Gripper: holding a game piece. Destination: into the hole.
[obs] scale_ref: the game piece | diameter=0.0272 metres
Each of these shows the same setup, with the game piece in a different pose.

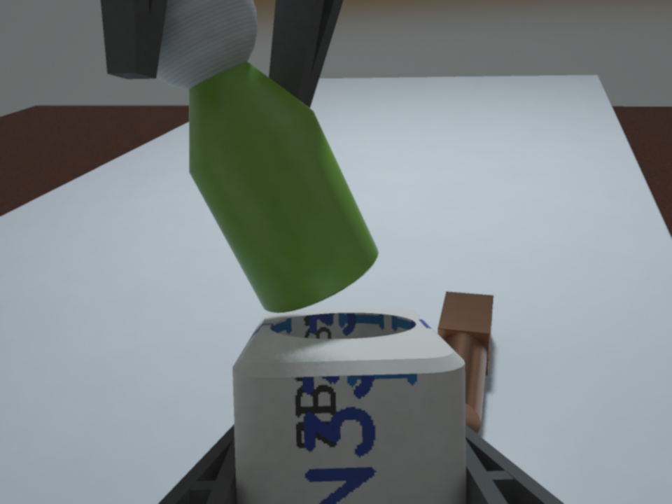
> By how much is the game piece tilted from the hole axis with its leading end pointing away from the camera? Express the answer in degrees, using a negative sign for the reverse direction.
14
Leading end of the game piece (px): (320, 278)

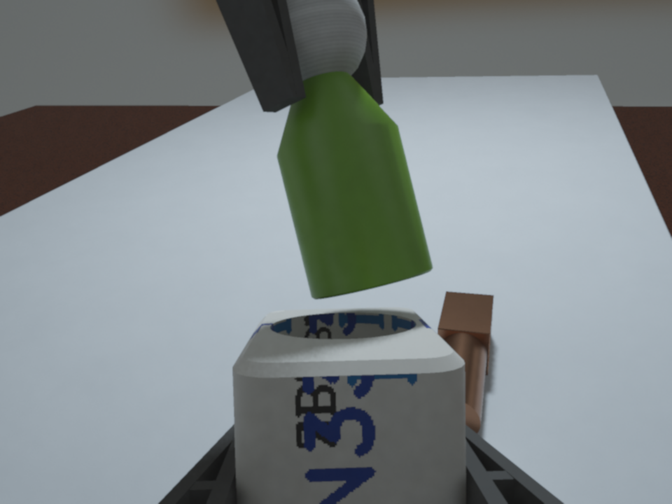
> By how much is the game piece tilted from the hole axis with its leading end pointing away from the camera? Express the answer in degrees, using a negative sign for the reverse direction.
-3
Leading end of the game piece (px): (372, 284)

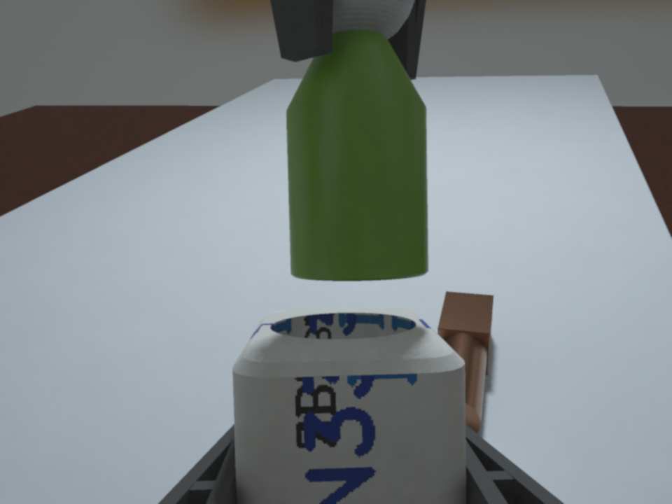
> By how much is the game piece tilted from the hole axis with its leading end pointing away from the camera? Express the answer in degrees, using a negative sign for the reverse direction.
0
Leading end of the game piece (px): (359, 274)

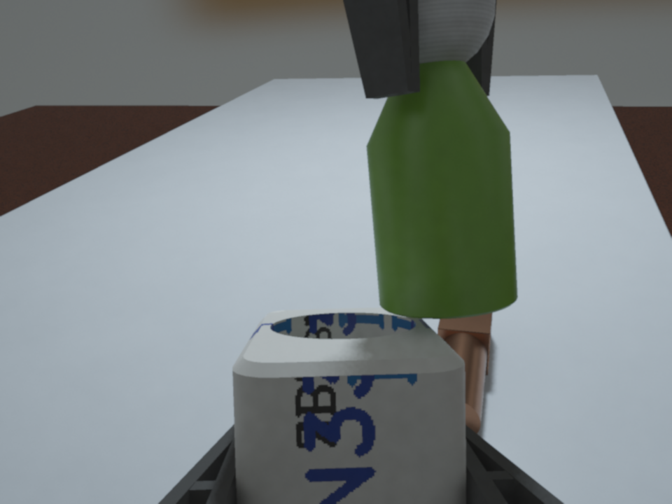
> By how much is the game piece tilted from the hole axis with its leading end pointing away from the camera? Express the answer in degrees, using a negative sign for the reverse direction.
6
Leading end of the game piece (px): (447, 300)
